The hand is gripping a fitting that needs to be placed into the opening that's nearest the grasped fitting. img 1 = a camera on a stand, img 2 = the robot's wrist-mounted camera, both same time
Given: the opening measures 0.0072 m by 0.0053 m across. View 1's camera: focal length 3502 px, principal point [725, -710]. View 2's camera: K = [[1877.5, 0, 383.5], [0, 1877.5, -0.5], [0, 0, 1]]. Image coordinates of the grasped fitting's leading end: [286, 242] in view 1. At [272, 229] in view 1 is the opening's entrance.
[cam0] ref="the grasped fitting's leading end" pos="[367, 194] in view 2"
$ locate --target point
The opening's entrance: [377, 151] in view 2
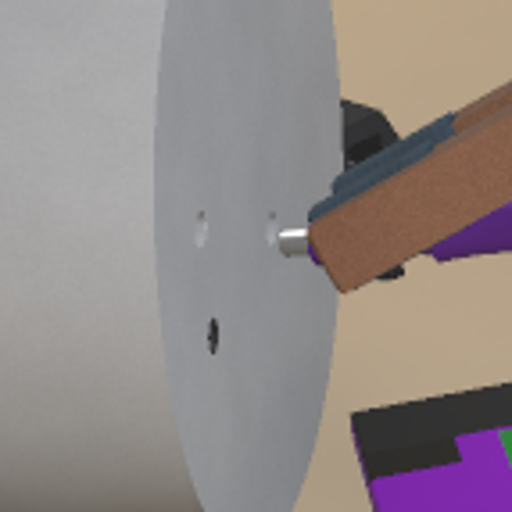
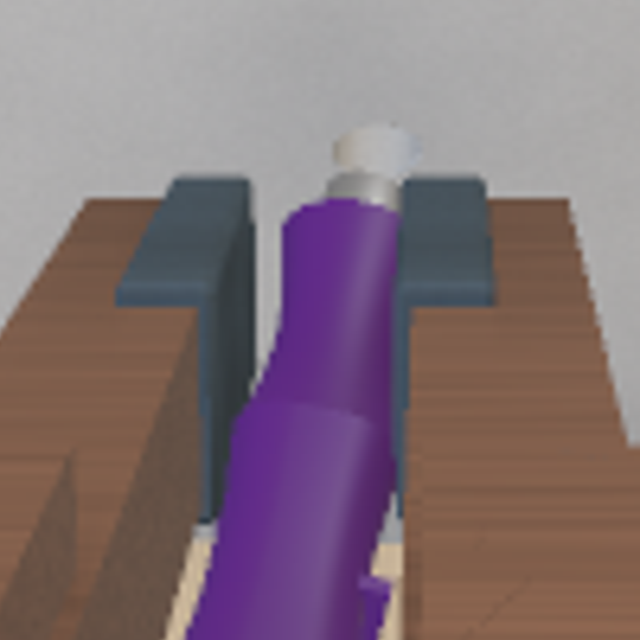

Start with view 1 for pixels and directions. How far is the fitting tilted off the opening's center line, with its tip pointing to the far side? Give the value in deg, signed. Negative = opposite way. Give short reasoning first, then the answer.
If it were straight, the fitting would be seen about 75° from end-on
It's seen about 68° from end-on
Its rear end leans 75 - 68 = 7° to the near side, so its tip points to the far side
=> 7

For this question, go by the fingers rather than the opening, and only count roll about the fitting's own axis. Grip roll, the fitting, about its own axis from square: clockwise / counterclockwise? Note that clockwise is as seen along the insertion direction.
clockwise

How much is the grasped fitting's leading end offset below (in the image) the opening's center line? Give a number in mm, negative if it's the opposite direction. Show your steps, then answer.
Tip at [286, 242], opening at [272, 229]
Gap along the axis ≈ 2.6 mm
Pushed straight in, it lands at [272, 243]
Its miss has a component of 14.2 px toward the bottom of the picture
Scale that way ≈ 5.67 px/mm
Offset = 14.2 / 5.67 = 2.5 mm
=> 2.5

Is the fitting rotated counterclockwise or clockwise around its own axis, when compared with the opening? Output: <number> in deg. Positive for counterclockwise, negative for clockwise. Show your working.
Across its tip, its midline runs from [284, 228] to [287, 256]
Matched to the opening, that would run from [283, 230] to [288, 255]
So it's rolled about 18° clockwise
=> -18
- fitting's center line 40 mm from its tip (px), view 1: [493, 225]
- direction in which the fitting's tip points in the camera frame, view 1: [-0.96, 0.14, 0.23]
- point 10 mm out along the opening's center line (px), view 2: [375, 237]
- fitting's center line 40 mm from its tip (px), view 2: [286, 582]
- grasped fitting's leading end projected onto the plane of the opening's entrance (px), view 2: [367, 173]
